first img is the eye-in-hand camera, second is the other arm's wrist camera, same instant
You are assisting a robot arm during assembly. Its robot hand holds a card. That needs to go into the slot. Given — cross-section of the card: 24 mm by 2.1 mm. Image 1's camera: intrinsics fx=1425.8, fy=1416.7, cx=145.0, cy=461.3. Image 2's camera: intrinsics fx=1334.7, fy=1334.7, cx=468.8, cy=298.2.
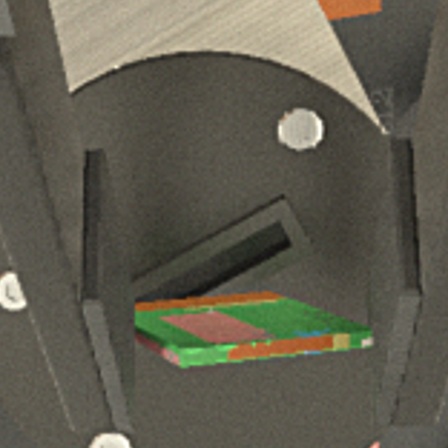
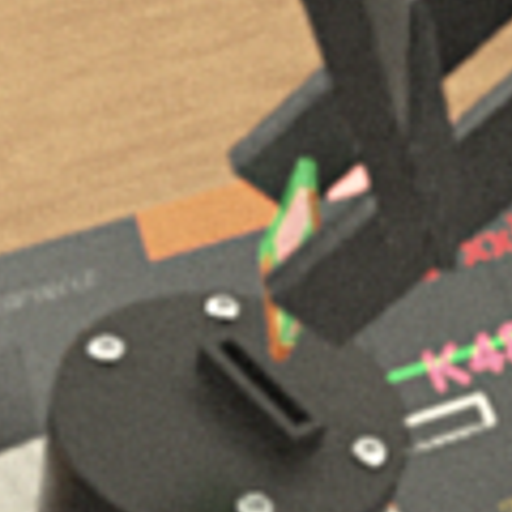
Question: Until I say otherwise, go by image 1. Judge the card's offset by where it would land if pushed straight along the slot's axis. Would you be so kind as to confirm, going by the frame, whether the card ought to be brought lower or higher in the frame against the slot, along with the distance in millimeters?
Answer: Higher, 1 mm
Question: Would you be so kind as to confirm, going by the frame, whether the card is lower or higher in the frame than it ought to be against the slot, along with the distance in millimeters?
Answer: Lower, 1 mm
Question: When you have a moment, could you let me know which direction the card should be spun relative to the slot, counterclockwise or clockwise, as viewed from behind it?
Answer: Counterclockwise
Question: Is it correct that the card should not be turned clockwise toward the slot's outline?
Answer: Yes
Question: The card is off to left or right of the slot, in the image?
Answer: Left
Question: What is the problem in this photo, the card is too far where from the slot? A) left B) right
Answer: A
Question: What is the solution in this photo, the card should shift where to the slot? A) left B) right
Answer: B
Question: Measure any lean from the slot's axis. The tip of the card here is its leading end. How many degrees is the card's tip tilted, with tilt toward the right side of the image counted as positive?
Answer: -22°
